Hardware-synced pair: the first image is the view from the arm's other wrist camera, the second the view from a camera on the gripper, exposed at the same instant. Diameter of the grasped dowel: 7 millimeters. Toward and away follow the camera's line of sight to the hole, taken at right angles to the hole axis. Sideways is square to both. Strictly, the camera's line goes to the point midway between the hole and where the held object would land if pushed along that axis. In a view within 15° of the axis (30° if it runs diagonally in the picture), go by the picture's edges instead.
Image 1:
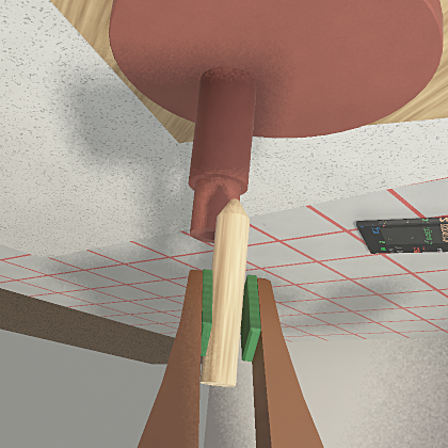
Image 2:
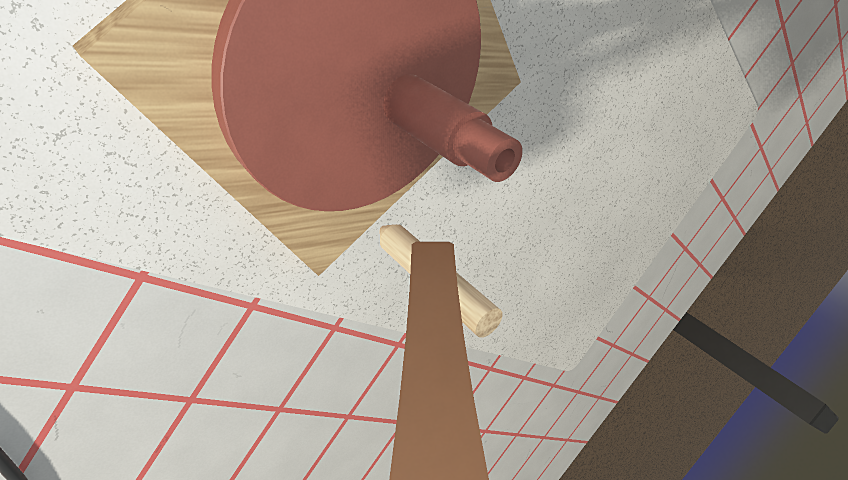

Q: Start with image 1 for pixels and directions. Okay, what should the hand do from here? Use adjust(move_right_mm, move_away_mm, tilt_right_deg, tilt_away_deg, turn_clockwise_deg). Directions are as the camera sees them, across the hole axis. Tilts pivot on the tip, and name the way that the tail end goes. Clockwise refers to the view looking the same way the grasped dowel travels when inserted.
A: adjust(-4.5, 44.5, 0, 0, 0)
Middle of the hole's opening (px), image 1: (212, 235)
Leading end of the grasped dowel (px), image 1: (234, 200)
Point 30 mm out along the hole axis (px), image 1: (202, 341)
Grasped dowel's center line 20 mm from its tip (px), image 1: (226, 291)
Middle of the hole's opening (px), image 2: (505, 160)
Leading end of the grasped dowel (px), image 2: (382, 228)
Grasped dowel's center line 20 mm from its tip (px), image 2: (432, 273)
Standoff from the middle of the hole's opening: 6.5 mm
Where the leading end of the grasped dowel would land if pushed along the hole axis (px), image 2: (368, 215)
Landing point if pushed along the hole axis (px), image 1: (237, 172)
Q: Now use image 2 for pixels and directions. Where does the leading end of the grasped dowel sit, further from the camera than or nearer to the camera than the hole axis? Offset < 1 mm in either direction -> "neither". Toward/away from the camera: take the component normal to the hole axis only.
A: Nearer
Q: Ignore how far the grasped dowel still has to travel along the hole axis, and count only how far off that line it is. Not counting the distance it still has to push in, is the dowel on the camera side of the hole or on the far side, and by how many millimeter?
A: On the camera side, 30.8 mm.
